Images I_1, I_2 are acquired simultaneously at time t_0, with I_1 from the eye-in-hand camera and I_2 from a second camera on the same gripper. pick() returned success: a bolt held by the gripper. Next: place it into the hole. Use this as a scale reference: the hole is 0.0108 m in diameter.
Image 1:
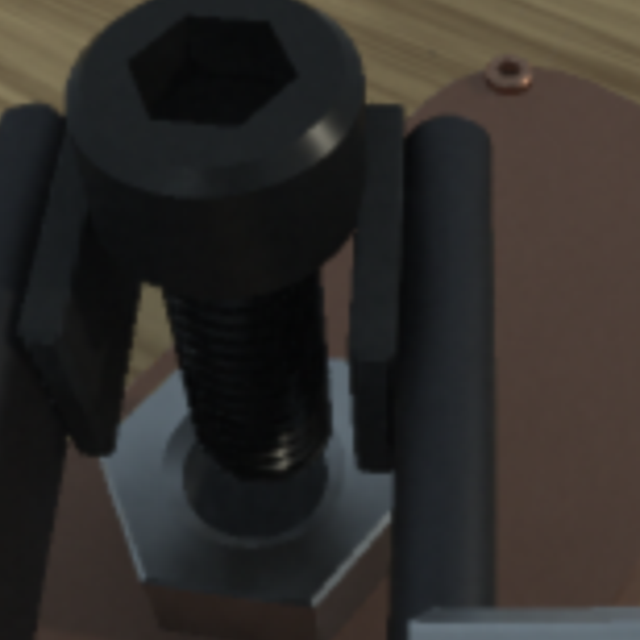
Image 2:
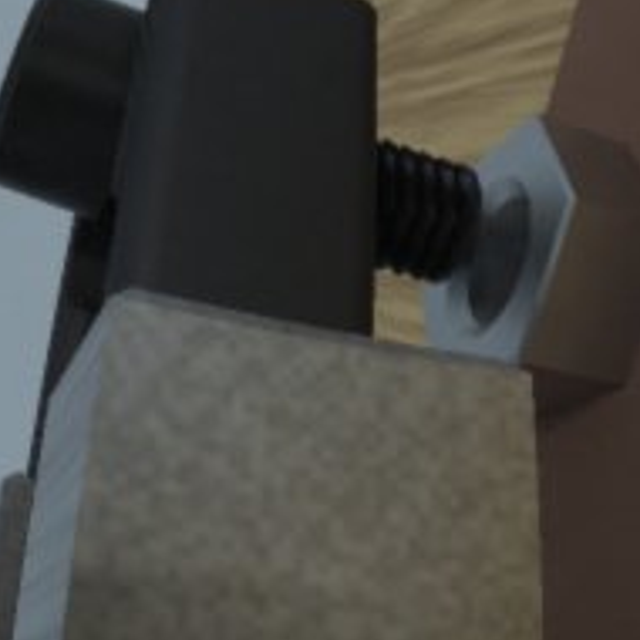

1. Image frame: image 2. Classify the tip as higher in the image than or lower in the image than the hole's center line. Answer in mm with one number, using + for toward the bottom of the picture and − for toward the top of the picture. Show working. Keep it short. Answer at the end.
Tip at (452, 226), hole at (486, 256)
Gap along the axis ≈ 3.6 mm
Pushed straight in, it lands at (492, 238)
Its miss has a component of 19.5 px toward the top of the picture
Scale that way ≈ 12.63 px/mm
Offset = 19.5 / 12.63 = 1.5 mm
Final answer: -1.5

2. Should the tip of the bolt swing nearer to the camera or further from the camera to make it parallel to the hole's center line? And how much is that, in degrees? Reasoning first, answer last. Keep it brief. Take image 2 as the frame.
If it were straight, the bolt would be seen about 67° from end-on
It's seen about 67° from end-on
Its rear end leans 67 - 67 = 0°
Final answer: 0°
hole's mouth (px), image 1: (253, 465)
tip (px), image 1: (263, 427)
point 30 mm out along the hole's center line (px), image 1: (207, 200)
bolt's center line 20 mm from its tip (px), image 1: (237, 256)
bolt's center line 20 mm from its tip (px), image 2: (208, 147)
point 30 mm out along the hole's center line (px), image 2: (118, 137)
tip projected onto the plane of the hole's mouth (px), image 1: (267, 452)
